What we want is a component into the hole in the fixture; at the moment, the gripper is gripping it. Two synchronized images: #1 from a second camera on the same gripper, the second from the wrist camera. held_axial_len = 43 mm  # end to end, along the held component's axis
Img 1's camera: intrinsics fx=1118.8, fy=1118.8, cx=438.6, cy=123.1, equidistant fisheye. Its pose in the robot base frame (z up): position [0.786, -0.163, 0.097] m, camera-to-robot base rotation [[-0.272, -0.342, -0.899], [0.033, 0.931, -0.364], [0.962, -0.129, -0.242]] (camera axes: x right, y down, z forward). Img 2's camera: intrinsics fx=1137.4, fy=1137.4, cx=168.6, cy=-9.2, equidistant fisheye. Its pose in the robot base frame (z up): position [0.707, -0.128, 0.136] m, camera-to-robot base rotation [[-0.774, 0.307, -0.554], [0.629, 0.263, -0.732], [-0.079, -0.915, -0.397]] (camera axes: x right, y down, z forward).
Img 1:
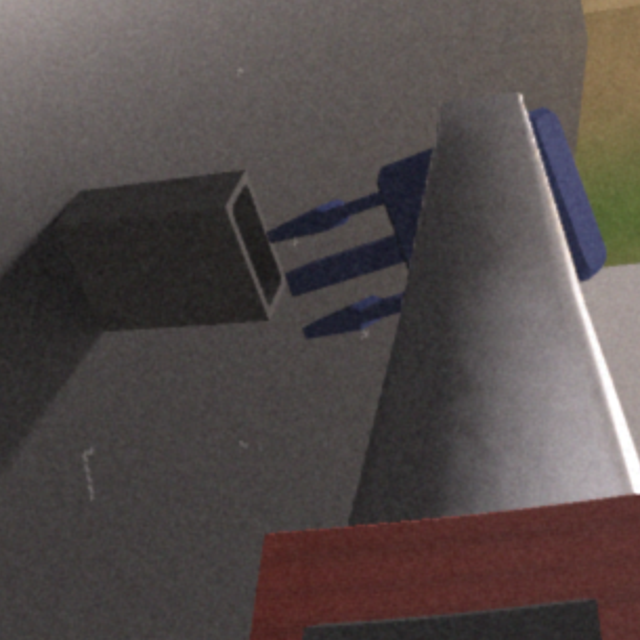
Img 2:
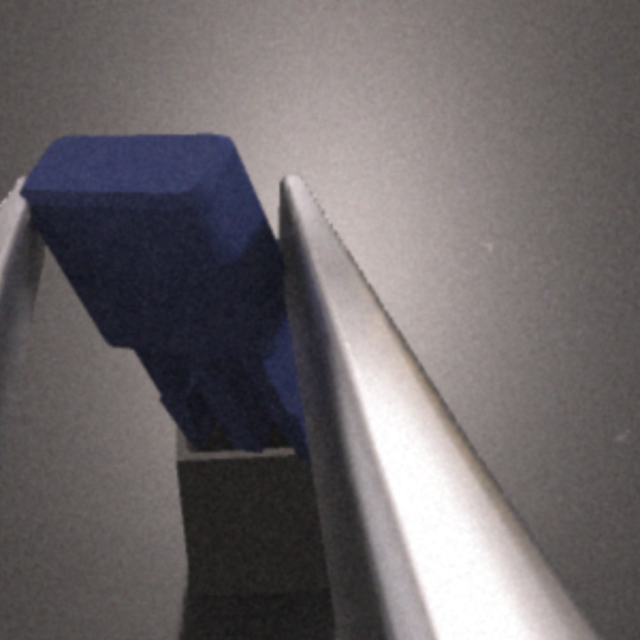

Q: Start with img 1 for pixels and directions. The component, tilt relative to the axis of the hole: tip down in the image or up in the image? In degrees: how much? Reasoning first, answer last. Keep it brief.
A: Tip at (299, 280)
30 mm back along its center line: (484, 219)
If it were straight, that would be at (510, 259)
The difference has a component of 42.3 px up in the image
At about 7.73 px/mm, that's 42.3 / 7.73 = 5.5 mm
Its rear end leans asin(5.5 / 30) = 11° that way, so its tip points down in the image
Answer: down, 11 degrees
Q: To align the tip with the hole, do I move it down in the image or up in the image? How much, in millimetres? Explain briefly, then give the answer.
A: Tip at (299, 280), hole at (257, 245)
Gap along the axis ≈ 9.2 mm
Pushed straight in, it lands at (240, 285)
Its miss has a component of 37.7 px down in the image
Scale that way ≈ 6.87 px/mm
Offset = 37.7 / 6.87 = 5.5 mm
Answer: up, 5.5 mm
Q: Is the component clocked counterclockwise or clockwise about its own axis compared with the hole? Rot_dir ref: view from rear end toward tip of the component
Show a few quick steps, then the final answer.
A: Across its tip, its midline runs from (279, 226) to (319, 332)
Matched to the hole, that would run from (268, 236) to (329, 321)
So it's rolled about 25° clockwise
Answer: clockwise
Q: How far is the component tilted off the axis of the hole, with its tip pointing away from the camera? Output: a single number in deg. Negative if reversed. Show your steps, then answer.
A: If it were straight, the component would be seen about 68° from end-on
It's seen about 55° from end-on
Its rear end leans 68 - 55 = 13° toward the camera, so its tip points away from the camera
Answer: 13
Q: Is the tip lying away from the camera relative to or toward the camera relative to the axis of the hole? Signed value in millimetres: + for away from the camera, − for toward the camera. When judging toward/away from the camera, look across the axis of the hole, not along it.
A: -7.6
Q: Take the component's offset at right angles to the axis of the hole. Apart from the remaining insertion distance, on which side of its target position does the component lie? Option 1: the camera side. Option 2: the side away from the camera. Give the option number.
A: 1
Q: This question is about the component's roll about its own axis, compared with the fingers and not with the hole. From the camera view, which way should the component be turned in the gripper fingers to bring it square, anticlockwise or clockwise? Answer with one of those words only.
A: anticlockwise
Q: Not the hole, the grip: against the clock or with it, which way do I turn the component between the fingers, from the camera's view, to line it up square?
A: against
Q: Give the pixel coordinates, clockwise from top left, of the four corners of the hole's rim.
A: (246, 180), (282, 279), (269, 309), (230, 209)
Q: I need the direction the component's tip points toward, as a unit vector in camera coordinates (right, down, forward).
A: [-0.84, 0.32, 0.44]
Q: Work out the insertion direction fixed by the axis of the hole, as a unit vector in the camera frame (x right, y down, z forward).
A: [-0.96, 0.13, 0.24]
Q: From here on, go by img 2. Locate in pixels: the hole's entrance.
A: (257, 428)
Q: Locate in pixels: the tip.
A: (260, 430)
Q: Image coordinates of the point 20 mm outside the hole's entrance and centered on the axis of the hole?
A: (251, 310)
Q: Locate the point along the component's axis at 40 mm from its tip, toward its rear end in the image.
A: (129, 182)
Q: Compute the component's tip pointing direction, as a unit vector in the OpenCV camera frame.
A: [0.36, 0.82, 0.45]
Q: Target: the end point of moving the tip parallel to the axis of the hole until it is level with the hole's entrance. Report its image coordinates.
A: (262, 481)
